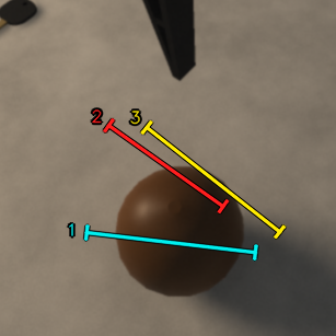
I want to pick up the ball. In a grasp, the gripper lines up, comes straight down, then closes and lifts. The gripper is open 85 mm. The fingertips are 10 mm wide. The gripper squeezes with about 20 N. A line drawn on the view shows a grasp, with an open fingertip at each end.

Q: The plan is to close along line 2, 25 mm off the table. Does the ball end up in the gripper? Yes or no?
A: No
